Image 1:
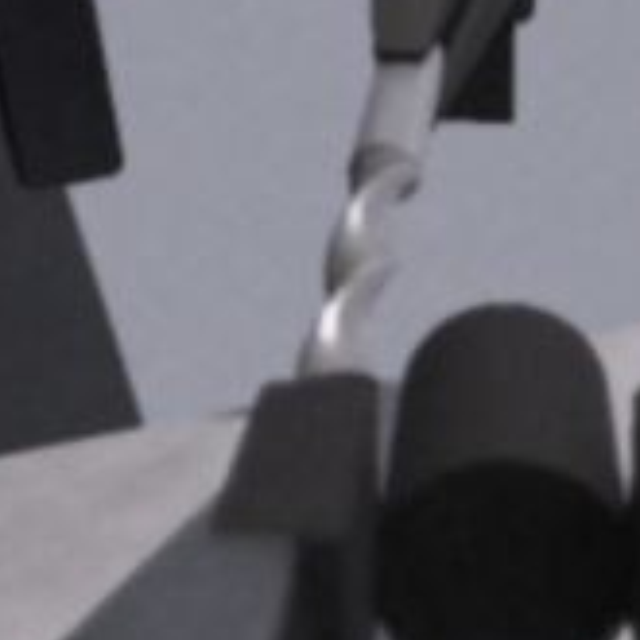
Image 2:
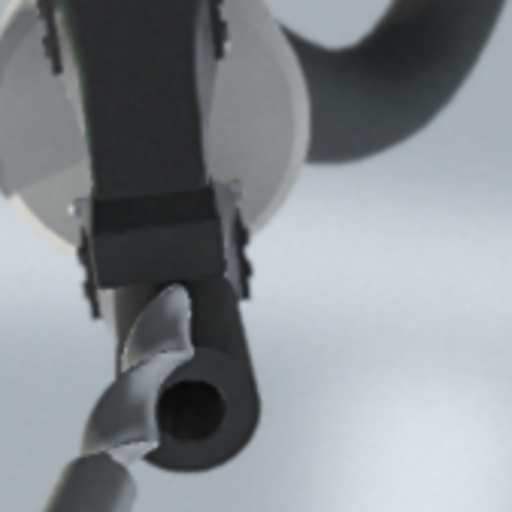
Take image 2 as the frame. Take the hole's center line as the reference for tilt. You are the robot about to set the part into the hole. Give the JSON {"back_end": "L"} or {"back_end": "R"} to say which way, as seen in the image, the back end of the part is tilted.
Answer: {"back_end": "L"}
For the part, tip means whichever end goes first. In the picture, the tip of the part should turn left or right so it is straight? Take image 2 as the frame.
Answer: left
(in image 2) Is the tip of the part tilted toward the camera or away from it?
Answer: toward
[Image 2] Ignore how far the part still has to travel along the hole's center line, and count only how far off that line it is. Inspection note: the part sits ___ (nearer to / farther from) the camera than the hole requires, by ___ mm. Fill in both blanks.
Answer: Nearer to, 15.6 mm
